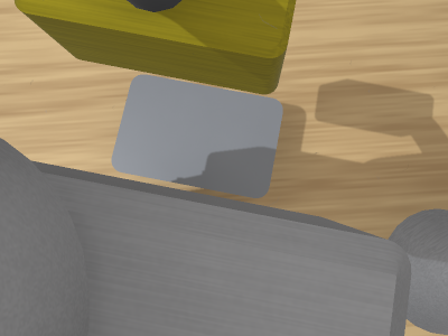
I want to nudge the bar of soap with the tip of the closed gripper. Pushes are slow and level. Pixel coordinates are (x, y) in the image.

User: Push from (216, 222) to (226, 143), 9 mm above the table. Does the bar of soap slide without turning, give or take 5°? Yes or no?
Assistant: No
